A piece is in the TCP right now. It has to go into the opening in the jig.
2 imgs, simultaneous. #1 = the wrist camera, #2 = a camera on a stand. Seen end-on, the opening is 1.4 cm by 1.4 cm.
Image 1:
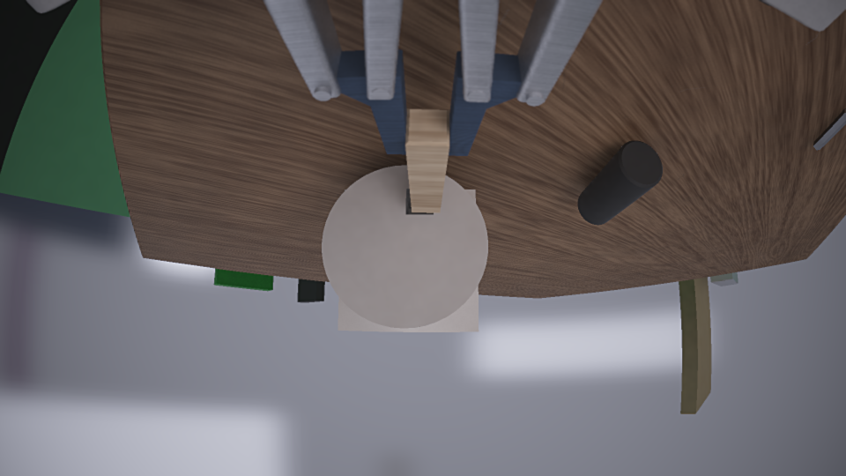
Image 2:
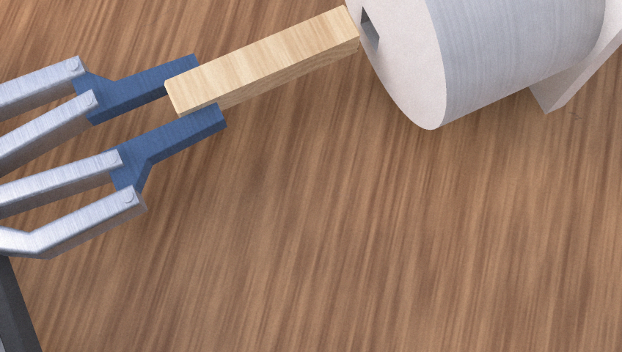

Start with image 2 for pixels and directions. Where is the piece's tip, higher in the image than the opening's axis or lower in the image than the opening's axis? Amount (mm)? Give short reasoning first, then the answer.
Tip at [352, 27], opening at [369, 30]
Gap along the axis ≈ 5.7 mm
Pushed straight in, it lands at [365, 21]
Its miss has a component of 9.2 px toward the top of the picture
Scale that way ≈ 2.68 px/mm
Offset = 9.2 / 2.68 = 3.4 mm
Final answer: higher, 3.4 mm
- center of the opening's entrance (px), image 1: [419, 201]
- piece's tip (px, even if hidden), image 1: [426, 199]
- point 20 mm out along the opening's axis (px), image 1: [419, 187]
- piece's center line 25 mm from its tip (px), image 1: [426, 181]
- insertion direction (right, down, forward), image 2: [0.90, -0.41, 0.11]
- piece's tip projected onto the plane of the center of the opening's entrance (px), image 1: [426, 203]

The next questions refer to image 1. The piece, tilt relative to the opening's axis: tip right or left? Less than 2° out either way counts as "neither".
neither
